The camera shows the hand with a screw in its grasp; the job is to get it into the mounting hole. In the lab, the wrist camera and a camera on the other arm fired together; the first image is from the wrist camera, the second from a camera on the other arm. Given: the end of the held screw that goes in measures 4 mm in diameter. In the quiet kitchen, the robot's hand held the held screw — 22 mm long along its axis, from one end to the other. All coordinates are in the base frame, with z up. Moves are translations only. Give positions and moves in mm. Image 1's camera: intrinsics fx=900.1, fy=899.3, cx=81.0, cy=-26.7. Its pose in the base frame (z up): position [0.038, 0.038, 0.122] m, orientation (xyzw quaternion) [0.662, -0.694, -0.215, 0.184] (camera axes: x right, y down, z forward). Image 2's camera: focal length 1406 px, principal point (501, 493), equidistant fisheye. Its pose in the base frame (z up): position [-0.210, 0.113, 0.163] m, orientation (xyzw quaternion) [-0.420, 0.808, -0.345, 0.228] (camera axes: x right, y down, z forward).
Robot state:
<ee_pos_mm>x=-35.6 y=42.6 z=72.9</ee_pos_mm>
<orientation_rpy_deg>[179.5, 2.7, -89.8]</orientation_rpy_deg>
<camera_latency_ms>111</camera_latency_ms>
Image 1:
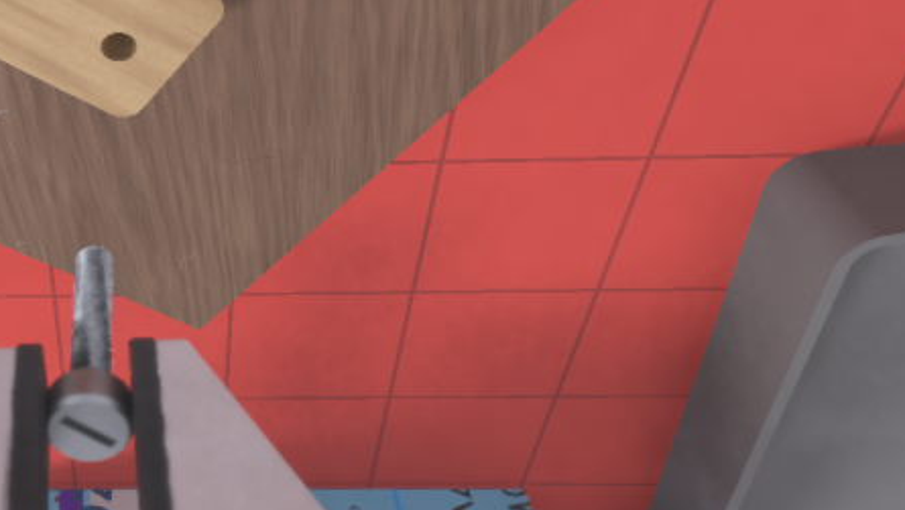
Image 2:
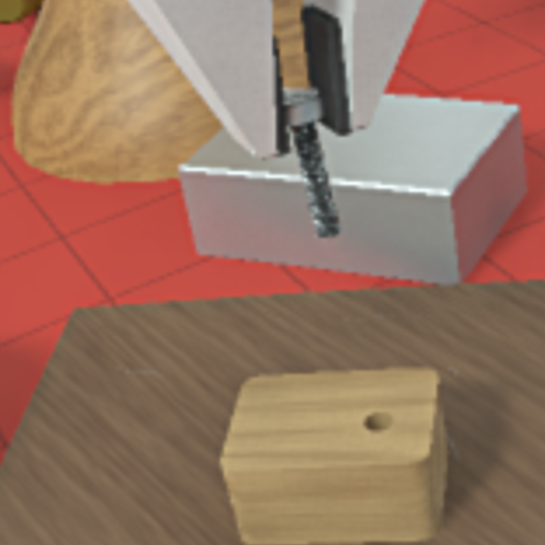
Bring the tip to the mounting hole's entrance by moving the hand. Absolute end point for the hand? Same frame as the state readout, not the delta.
x=-35.8 y=39.8 z=35.7
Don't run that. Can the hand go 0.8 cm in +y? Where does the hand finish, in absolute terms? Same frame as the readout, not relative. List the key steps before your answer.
Now at x=-35.6 y=42.6 z=72.9
Move by x=0.0 y=8.0 z=0.0
x: -35.6 + 0.0 = -35.6
y: 42.6 + 8.0 = 50.6
z: 72.9 + 0.0 = 72.9
So: x=-35.6 y=50.6 z=72.9
